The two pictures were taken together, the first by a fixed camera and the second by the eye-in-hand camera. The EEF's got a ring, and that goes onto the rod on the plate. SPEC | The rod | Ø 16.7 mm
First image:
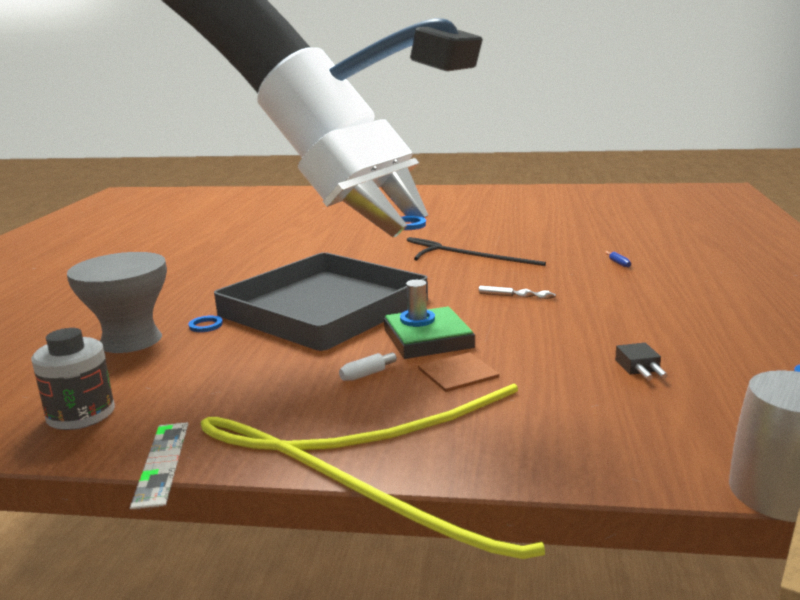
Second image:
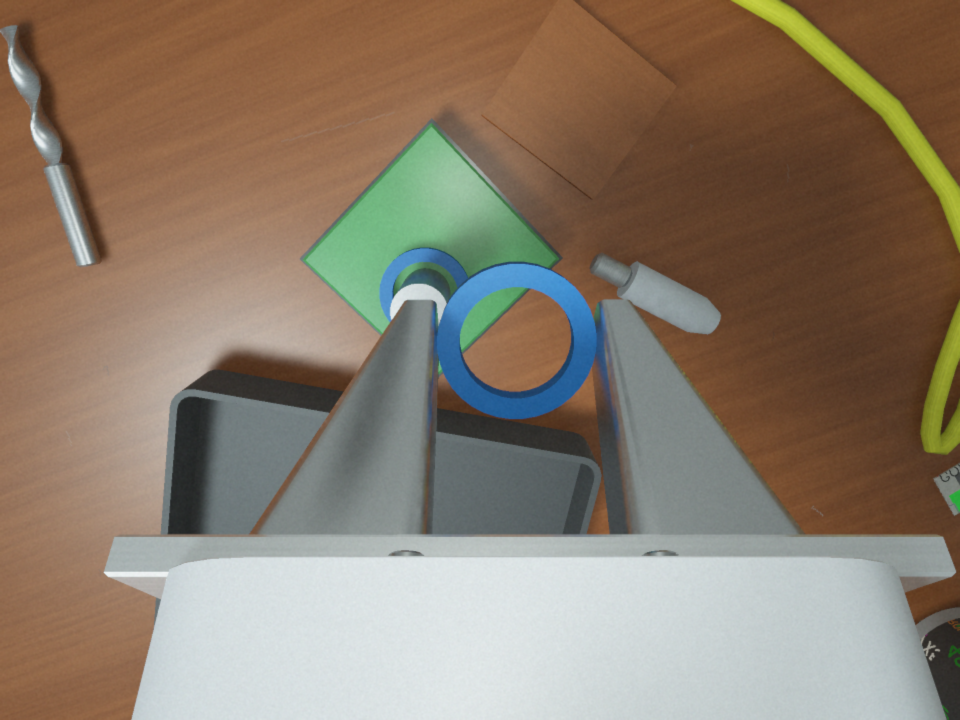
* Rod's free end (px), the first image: (416, 282)
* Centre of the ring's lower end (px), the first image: (407, 225)
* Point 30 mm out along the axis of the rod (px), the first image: (415, 249)
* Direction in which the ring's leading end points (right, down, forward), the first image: [0.03, 0.94, 0.33]
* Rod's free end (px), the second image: (419, 312)
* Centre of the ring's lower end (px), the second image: (515, 338)
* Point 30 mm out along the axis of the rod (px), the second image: (411, 336)
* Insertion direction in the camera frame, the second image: [-0.03, -0.27, 0.96]
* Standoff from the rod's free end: 5.79 cm
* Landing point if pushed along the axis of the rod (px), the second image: (499, 291)
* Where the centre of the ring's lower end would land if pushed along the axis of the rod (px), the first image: (409, 292)

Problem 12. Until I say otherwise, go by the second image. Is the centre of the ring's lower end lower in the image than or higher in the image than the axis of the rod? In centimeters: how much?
0.61 cm higher

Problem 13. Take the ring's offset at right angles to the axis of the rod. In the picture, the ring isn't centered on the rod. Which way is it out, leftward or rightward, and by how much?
Rightward, 23.1 mm

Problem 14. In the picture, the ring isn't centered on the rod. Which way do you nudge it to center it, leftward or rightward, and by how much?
Leftward, 23.1 mm

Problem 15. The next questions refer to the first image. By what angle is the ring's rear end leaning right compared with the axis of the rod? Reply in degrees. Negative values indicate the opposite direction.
0.8
